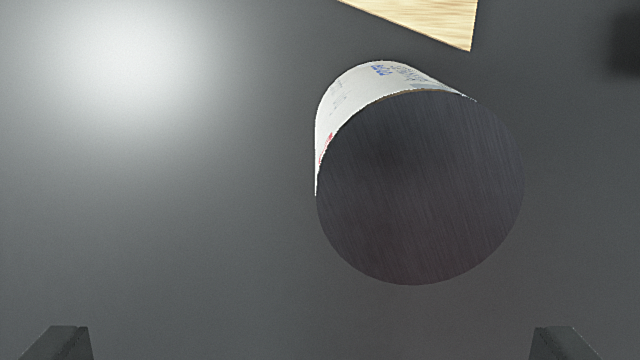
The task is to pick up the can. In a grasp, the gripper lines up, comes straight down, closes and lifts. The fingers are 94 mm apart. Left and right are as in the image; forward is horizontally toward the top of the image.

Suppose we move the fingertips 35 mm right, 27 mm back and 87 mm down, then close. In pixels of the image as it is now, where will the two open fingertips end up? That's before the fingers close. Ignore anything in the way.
[285, 259] and [511, 260]

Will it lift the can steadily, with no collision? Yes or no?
No

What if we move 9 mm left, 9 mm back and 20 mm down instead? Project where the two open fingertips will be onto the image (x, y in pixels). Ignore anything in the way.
[99, 324] and [457, 324]

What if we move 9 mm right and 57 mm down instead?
[198, 232] and [480, 233]

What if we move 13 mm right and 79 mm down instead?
[223, 206] and [472, 207]
